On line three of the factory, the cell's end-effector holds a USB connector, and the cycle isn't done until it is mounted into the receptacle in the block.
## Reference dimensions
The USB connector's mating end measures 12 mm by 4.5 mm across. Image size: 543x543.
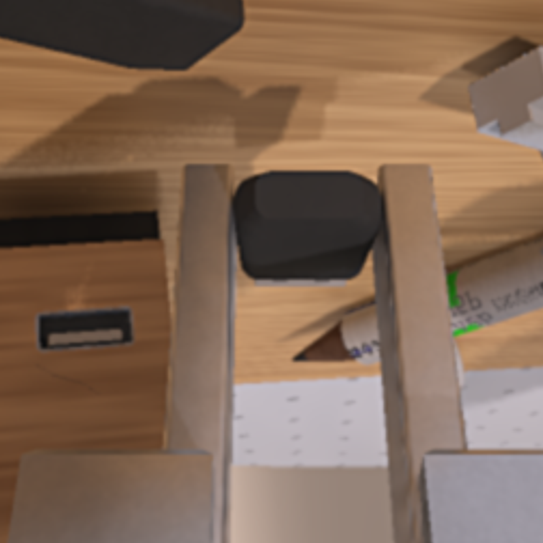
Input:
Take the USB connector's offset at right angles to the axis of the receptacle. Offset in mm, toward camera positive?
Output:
-15 mm
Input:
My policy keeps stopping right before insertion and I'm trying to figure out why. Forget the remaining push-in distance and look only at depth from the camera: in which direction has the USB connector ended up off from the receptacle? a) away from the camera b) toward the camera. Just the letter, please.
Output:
a
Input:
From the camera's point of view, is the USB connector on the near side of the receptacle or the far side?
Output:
The far side.
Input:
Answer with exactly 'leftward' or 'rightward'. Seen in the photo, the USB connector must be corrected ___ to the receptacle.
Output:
leftward
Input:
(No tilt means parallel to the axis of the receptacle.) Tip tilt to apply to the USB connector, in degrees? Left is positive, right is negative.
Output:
+7°
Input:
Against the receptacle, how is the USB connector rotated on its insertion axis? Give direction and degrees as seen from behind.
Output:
Clockwise 6°
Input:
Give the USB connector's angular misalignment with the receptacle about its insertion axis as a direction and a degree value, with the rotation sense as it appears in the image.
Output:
clockwise 6 deg
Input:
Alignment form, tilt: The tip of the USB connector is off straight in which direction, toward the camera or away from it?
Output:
The tip is off straight by 11° away from the camera.
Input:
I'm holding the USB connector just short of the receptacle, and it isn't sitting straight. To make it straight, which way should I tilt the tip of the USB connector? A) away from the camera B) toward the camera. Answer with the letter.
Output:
B
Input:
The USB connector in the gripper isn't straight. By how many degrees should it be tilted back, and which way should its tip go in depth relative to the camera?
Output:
11°, tip toward the camera
